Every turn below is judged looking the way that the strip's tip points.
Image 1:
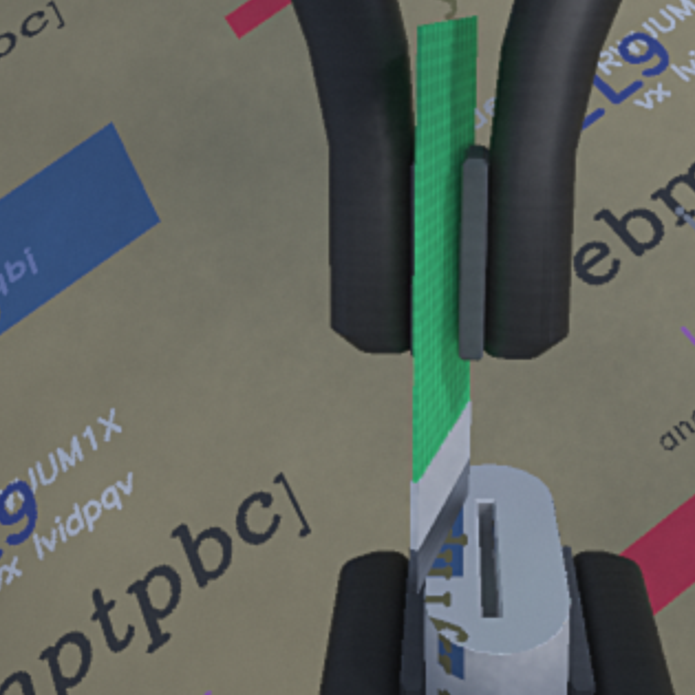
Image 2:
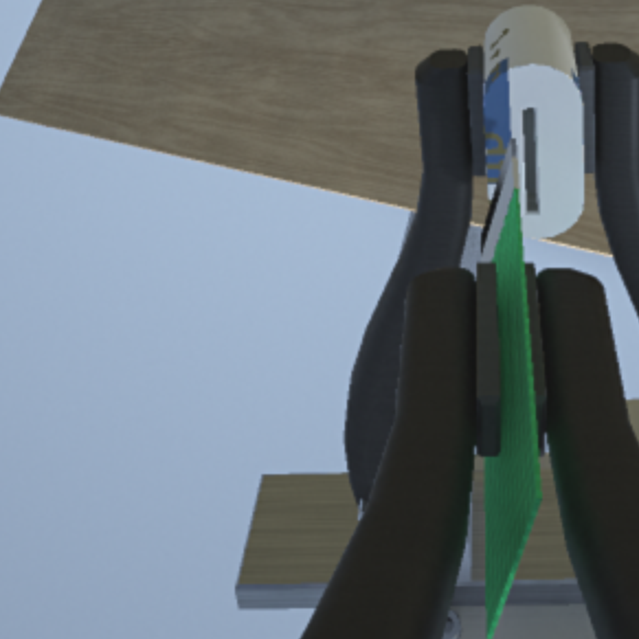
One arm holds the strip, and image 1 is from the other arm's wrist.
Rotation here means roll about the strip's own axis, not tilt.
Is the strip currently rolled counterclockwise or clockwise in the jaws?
Clockwise

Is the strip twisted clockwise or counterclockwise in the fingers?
Clockwise
